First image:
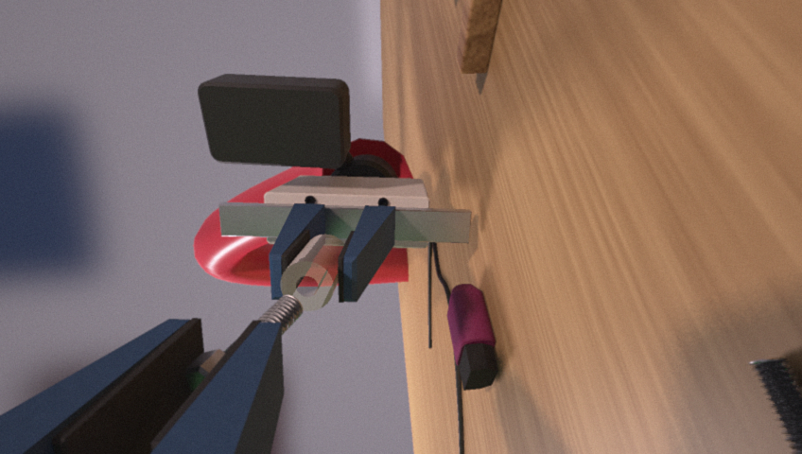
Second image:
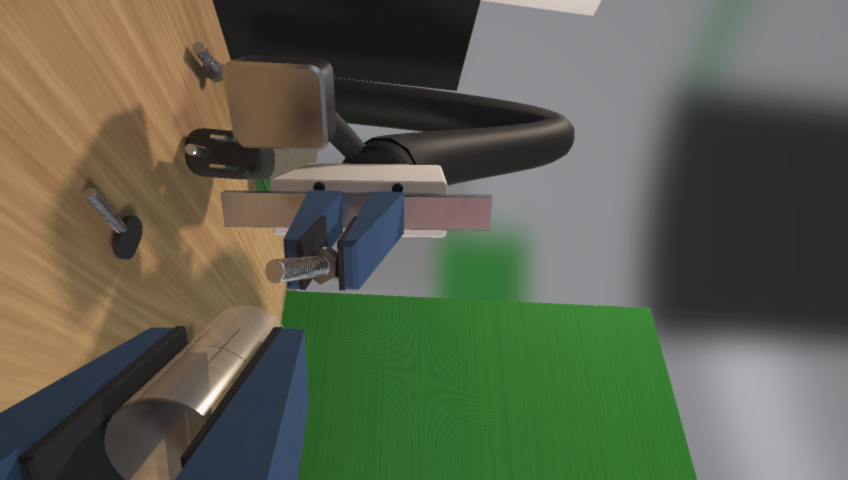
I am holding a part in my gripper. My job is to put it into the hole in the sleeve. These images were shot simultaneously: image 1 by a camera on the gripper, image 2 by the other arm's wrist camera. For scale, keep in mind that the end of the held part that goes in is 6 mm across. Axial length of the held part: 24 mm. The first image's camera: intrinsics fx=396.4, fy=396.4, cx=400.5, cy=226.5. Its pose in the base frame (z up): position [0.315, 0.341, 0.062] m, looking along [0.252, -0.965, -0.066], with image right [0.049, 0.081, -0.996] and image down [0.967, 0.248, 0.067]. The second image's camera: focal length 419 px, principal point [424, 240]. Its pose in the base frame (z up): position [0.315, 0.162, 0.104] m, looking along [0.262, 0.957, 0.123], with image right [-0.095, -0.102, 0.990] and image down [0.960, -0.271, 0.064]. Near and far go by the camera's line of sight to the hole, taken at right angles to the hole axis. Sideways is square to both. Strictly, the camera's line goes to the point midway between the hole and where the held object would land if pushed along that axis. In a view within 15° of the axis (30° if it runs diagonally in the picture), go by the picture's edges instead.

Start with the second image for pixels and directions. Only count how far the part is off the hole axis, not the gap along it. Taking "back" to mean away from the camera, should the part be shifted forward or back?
back
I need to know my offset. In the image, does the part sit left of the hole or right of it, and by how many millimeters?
Left of it, 5.9 mm
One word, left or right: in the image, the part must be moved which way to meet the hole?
right
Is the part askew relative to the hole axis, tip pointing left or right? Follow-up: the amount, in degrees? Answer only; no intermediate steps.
Left, 25 degrees
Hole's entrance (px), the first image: [307, 286]
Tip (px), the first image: [292, 305]
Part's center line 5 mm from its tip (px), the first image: [277, 319]
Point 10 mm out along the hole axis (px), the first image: [297, 302]
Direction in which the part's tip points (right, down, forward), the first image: [0.38, -0.44, 0.81]
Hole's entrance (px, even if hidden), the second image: [249, 341]
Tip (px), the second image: [274, 271]
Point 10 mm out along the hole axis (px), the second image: [267, 318]
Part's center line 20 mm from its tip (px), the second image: [322, 266]
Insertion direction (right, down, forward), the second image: [0.00, 0.26, -0.96]
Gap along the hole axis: 23.4 mm
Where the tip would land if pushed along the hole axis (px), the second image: [231, 313]
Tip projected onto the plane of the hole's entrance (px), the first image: [316, 267]
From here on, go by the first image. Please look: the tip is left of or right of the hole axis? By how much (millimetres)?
Right, 2.9 mm
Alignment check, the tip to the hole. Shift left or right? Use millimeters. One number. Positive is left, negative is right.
2.9
